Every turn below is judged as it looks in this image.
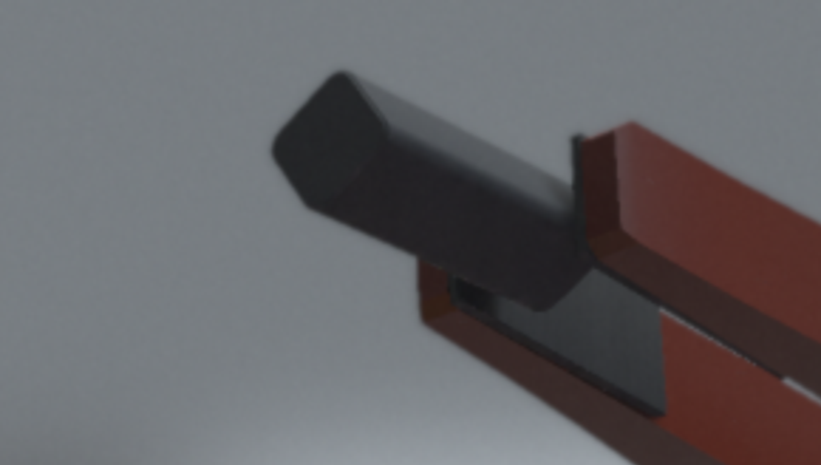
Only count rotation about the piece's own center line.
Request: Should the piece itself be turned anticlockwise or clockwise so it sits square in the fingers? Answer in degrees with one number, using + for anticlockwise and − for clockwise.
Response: -28.1
